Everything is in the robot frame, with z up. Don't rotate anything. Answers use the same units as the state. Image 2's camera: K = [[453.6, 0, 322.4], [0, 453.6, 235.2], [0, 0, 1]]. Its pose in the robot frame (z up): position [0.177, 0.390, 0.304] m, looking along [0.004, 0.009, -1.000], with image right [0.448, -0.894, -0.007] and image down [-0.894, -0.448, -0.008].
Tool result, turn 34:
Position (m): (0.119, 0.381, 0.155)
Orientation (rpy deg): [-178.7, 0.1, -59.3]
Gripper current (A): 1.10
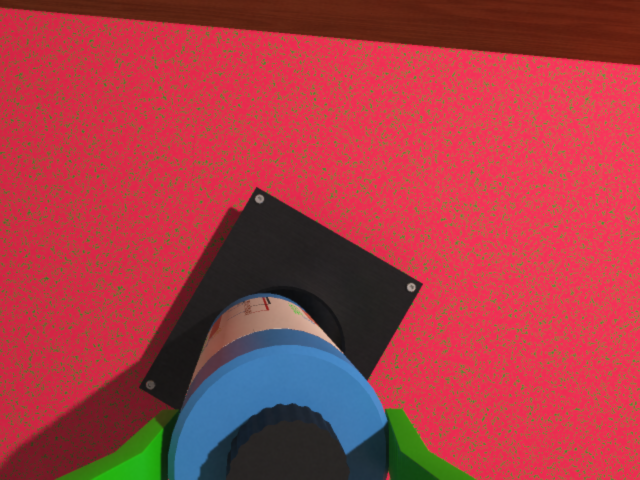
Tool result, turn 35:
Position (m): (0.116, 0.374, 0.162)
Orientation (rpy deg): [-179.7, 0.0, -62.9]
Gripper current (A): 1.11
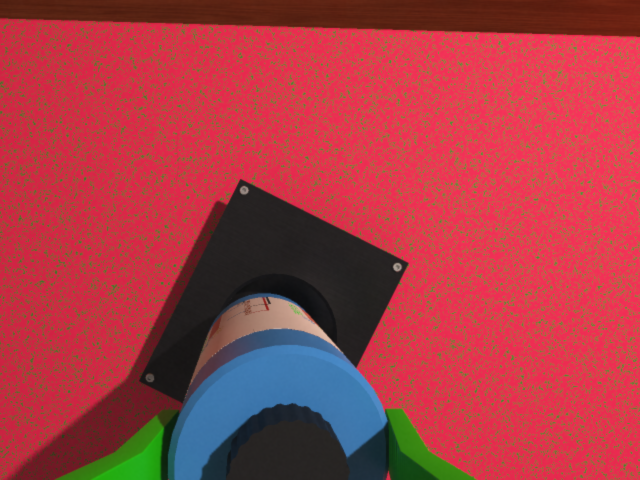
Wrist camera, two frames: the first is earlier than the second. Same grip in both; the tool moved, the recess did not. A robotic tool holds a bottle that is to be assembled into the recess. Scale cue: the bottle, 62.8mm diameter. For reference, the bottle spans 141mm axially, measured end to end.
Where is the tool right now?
(0.116, 0.374, 0.162)

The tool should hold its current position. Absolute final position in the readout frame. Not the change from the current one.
(0.116, 0.374, 0.162)

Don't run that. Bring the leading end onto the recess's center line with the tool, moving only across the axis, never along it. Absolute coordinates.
(0.121, 0.371, 0.162)

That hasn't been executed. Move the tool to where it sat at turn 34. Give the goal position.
(0.119, 0.381, 0.155)
